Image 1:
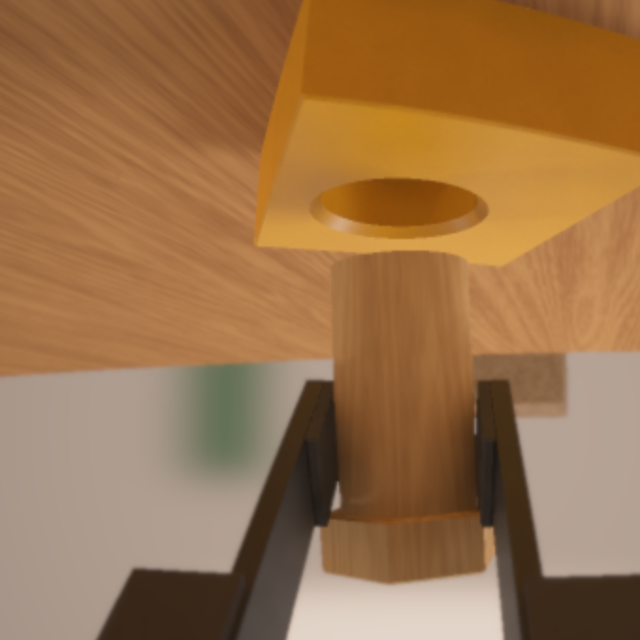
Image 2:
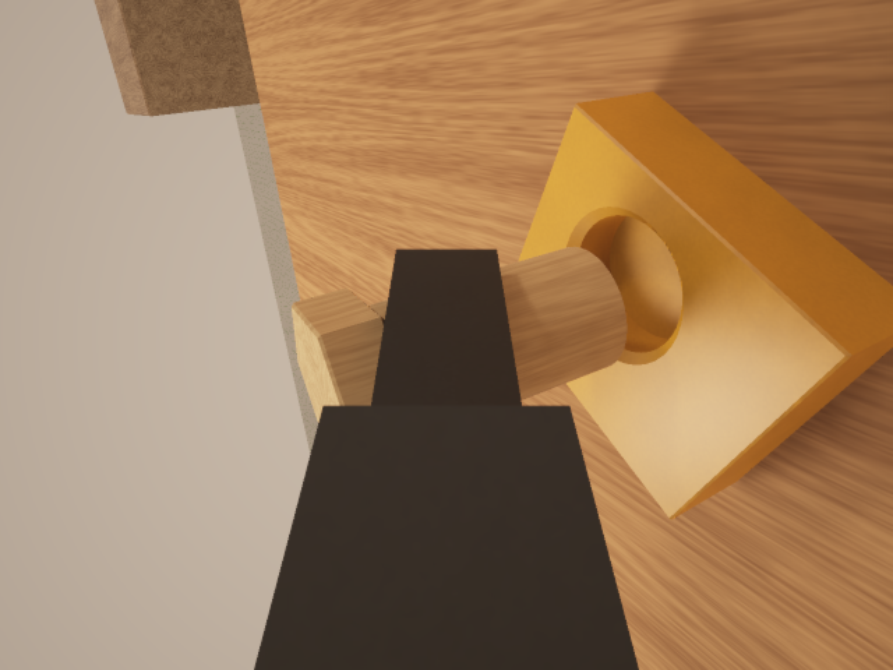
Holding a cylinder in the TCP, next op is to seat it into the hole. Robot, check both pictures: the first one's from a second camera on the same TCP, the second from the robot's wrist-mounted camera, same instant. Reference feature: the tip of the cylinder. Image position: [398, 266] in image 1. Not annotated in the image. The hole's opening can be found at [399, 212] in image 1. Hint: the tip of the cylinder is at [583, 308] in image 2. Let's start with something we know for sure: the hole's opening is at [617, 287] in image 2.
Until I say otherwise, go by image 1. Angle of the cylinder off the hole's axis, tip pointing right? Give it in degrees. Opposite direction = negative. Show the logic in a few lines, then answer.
Tip at [398, 266]
50 mm back along its center line: [412, 553]
If it were straight, that would be at [397, 556]
The difference has a component of 14.8 px right
At about 5.82 px/mm, that's 14.8 / 5.82 = 2.5 mm
Its back end leans asin(2.5 / 50) = 3° that way, so its tip points left
=> -3
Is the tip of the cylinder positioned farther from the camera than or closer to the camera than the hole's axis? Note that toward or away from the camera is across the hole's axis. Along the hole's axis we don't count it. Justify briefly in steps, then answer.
Image 1: tip at [398, 266], hole at [399, 212]
Image 2: tip at [583, 308], hole at [617, 287]
Let g be the gap along the axis, d the offset away from image 1's camera, and s the offset to the right in image 1
s ≈ 0.1 mm
In image 1 it looks 9.5 mm out along the axis: 0.94 g + 0.34 d = 9.5
In image 2 it looks 1.7 mm across the axis (down is positive): -0.67 d + 0.74 s = 1.7
Solving: g = 11.0 mm, d = -2.4 mm
=> Closer
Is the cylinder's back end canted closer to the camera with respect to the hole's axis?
No
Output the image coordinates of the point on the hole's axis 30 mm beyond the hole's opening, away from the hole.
[397, 376]
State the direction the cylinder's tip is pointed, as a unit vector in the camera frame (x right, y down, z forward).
[-0.05, -1.00, -0.02]
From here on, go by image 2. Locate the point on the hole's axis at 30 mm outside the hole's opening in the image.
[494, 329]
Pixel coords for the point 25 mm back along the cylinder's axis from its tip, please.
[468, 347]
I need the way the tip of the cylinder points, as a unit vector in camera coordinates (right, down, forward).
[0.89, -0.29, 0.36]
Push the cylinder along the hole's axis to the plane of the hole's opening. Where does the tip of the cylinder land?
[625, 293]
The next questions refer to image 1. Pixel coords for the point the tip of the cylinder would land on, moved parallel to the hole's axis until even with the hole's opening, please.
[399, 207]
